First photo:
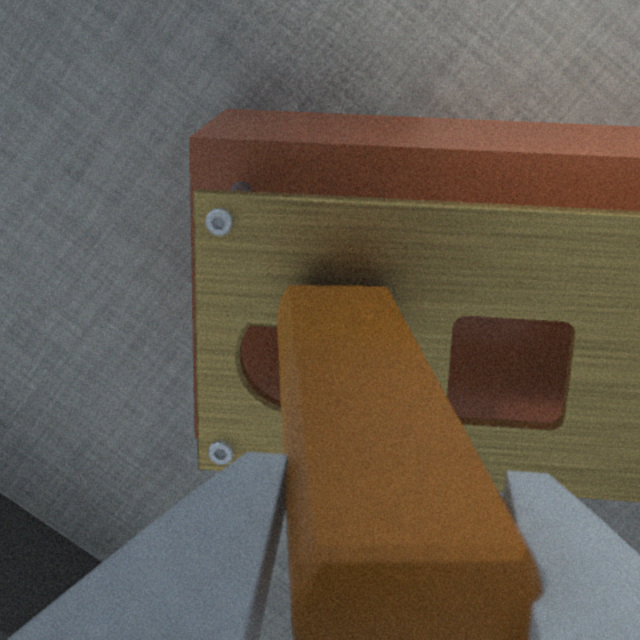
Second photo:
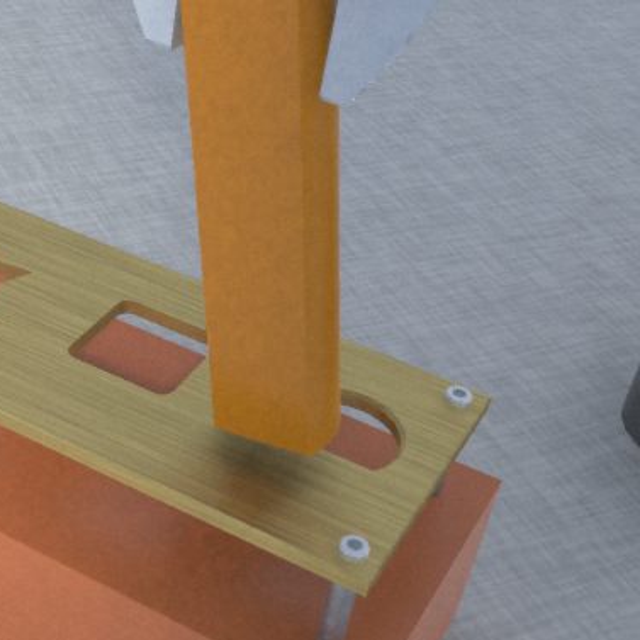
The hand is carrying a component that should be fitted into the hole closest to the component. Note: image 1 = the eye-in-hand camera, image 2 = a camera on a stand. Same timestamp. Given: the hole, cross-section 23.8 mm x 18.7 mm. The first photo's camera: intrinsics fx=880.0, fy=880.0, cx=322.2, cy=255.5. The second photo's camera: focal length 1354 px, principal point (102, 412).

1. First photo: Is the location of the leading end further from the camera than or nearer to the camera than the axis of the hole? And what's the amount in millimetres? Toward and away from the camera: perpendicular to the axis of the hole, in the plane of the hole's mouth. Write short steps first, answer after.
The first photo: leading end at (336, 317), hole at (294, 360)
The second photo: leading end at (276, 424), hole at (340, 428)
Let g be the gap along the axis, d the offset away from the first photo's camera, and s the offset to the right in the first photo
s ≈ 6.2 mm
In the first photo it looks -10.4 mm out along the axis: 0.43 g + 0.9 d - 0.03 s = -10.4
In the second photo it looks -1.9 mm out along the axis: 0.78 g + 0.56 d + 0.28 s = -1.9
Solving: g = 5.3 mm, d = -13.9 mm
Final answer: Nearer, 13.9 mm
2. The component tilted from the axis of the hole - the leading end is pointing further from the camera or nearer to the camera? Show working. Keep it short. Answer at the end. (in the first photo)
Leading end at (336, 317)
50 mm back along its center line: (363, 415)
If it were straight, that would be at (310, 445)
The difference has a component of 39.3 px nearer to the camera
At about 6.14 px/mm, that's 39.3 / 6.14 = 6.4 mm
Its back end leans asin(6.4 / 50) = 7° that way, so its leading end points further from the camera
Final answer: Further
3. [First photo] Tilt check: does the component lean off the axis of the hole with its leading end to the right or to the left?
Left
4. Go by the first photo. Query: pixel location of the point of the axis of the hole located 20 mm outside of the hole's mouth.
(282, 404)
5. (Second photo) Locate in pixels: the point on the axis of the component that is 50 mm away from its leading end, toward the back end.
(267, 196)
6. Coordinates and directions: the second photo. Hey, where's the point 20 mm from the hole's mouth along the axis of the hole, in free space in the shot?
(360, 347)
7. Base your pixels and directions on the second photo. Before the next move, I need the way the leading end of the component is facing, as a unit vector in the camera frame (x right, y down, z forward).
[0.11, 0.76, 0.64]
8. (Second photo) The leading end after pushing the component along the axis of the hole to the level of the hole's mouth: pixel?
(272, 445)
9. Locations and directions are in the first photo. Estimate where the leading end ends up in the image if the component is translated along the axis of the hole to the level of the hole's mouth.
(338, 307)
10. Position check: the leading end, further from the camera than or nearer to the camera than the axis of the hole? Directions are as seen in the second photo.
Nearer
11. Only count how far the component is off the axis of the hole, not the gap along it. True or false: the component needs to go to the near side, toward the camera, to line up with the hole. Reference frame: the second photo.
False
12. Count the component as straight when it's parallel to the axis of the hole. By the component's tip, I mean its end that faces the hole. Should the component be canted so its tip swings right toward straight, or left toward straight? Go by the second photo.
Left
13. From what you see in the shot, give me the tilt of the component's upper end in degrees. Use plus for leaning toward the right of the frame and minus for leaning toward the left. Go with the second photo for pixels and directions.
-10°
